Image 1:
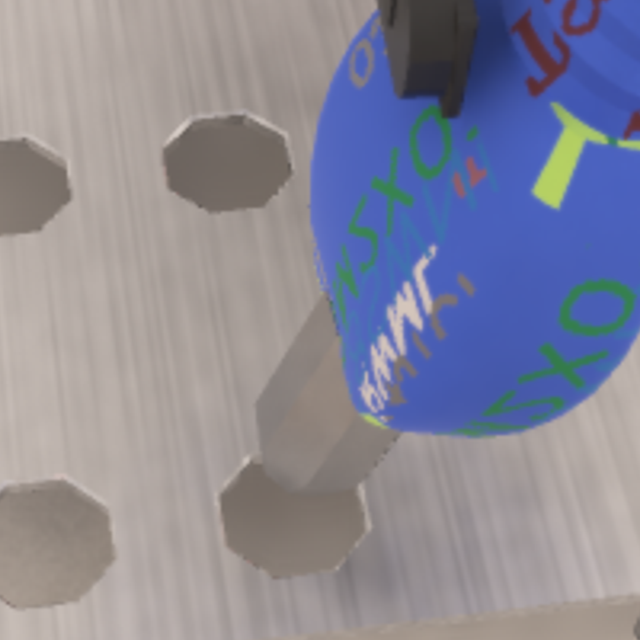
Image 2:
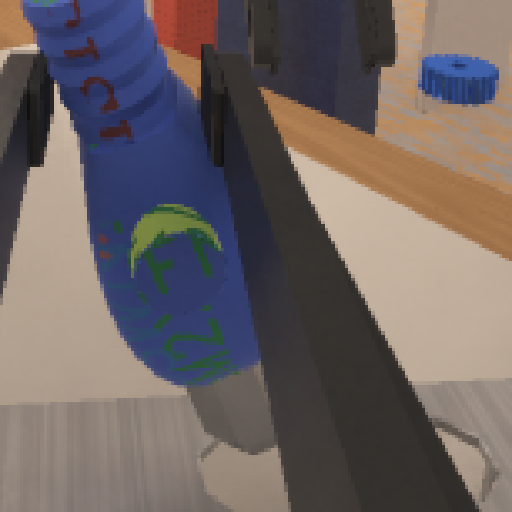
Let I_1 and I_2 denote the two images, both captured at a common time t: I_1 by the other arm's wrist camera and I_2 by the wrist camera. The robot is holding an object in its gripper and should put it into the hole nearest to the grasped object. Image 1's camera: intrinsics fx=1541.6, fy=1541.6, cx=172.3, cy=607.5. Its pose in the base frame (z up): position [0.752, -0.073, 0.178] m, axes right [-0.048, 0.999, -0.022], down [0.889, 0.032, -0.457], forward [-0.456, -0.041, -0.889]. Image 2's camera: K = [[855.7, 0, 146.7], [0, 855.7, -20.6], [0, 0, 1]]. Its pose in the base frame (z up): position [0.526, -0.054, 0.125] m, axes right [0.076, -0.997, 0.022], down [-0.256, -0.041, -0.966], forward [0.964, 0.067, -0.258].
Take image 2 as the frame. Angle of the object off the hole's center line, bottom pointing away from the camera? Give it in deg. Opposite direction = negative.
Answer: 8
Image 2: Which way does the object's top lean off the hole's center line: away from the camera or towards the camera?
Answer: towards
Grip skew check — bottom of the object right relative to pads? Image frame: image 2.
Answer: yes
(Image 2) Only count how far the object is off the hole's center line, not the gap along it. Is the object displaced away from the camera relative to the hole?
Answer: No
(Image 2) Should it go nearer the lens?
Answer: No
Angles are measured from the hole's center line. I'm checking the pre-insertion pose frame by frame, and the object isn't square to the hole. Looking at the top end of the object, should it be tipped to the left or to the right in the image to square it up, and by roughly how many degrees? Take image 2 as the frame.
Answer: To the right, about 20°
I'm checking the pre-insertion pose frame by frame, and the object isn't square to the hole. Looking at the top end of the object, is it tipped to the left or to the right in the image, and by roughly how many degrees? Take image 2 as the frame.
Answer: To the left, about 20°
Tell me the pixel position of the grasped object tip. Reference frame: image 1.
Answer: [297, 463]
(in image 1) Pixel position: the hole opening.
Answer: [292, 510]
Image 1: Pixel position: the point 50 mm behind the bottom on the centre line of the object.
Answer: [498, 170]
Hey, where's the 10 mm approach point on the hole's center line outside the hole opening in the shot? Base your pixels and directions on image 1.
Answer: [296, 468]
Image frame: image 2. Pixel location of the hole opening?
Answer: [255, 467]
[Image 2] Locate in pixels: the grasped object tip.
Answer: [258, 427]
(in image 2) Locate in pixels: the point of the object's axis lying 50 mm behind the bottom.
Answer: [159, 187]
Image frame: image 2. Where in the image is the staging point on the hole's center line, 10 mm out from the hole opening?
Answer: [258, 419]
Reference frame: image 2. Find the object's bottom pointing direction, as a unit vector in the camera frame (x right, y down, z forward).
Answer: [0.34, 0.89, 0.32]
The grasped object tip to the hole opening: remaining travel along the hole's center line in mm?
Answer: 9.4 mm
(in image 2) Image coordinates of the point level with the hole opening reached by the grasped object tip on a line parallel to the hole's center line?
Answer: [255, 473]
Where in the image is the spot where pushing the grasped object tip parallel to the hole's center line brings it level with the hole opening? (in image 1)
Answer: [293, 502]
